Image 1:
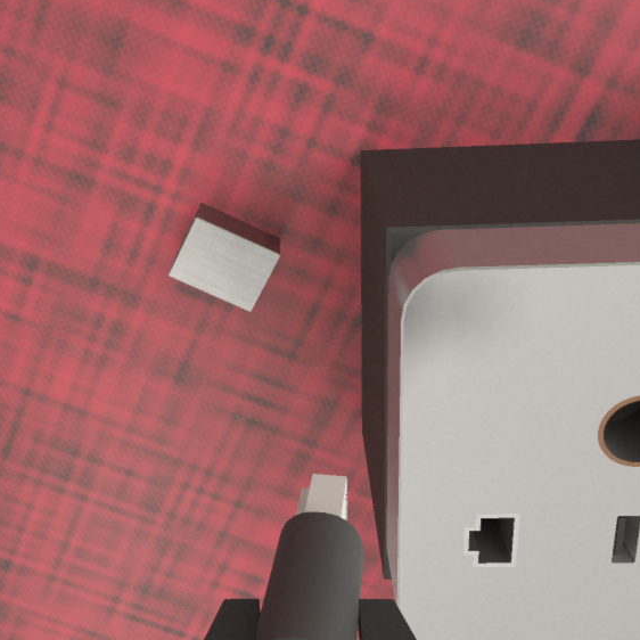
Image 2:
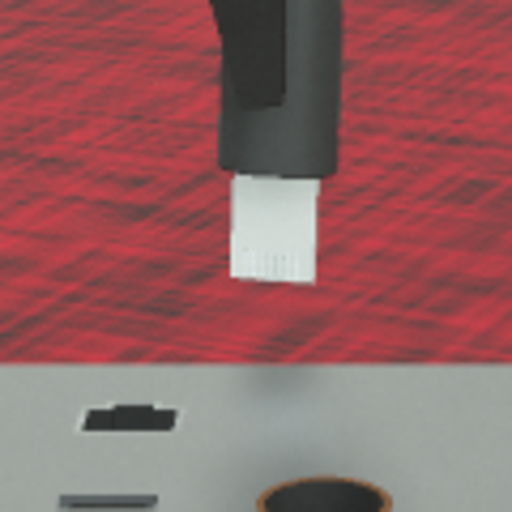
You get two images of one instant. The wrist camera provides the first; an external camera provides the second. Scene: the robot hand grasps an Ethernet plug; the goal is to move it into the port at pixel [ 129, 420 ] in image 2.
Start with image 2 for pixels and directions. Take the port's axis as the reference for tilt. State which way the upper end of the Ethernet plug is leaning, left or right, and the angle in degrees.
Right, 6 degrees
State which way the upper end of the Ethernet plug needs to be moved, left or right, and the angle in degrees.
Left, 6 degrees
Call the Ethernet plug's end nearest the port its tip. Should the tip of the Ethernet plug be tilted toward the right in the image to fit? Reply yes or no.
yes
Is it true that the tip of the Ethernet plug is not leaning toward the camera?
No
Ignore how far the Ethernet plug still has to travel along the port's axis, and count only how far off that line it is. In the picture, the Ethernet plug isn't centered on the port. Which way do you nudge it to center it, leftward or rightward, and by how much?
Leftward, 20.5 mm
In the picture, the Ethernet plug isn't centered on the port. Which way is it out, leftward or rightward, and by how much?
Rightward, 20.5 mm
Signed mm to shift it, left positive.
20.5 mm
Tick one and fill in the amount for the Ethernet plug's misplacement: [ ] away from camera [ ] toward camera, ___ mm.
Away from camera, 32.7 mm
